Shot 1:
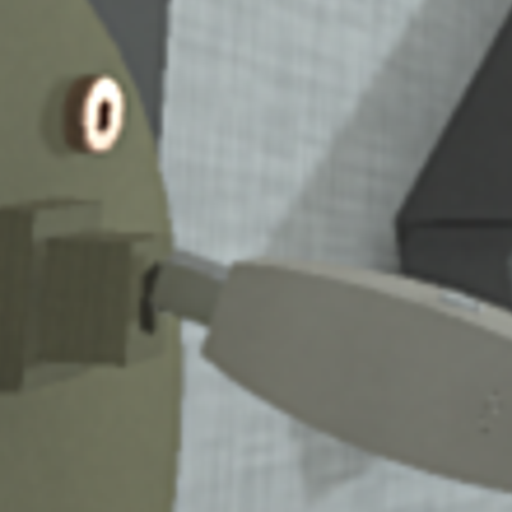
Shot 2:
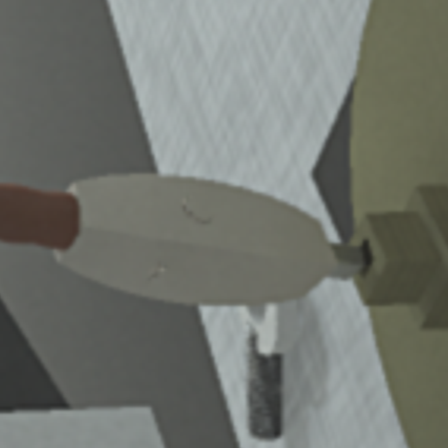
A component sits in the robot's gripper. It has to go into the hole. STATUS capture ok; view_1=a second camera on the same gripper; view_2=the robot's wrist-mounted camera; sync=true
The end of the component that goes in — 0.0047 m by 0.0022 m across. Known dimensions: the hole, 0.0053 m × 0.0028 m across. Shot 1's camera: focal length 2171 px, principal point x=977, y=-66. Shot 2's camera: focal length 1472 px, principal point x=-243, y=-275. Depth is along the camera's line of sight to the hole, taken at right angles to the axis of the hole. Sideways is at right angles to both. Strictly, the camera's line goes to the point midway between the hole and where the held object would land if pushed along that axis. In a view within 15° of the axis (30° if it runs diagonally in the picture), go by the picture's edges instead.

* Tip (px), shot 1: x=162, y=279
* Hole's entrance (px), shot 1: x=149, y=299
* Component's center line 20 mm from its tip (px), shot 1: x=417, y=371
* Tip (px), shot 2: x=352, y=265
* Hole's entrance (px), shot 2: x=363, y=259
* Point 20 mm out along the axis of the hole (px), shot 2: x=194, y=265
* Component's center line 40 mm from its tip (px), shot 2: x=39, y=217
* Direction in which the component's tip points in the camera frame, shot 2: [0.94, 0.22, 0.25]
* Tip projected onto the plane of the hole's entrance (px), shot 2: x=359, y=264
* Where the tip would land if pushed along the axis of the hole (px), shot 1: x=152, y=279
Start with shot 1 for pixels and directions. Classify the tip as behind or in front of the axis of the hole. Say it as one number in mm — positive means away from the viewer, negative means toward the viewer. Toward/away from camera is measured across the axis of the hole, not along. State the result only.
0.1
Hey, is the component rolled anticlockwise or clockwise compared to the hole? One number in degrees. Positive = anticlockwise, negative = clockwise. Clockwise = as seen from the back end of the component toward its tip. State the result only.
-2
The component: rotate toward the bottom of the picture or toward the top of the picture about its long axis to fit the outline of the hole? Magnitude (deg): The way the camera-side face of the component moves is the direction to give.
Down, 2 degrees
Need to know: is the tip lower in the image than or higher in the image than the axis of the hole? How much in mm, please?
Higher, 1.5 mm
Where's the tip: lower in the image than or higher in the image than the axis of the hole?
Higher
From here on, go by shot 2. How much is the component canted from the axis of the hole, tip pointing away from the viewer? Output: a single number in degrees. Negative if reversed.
13
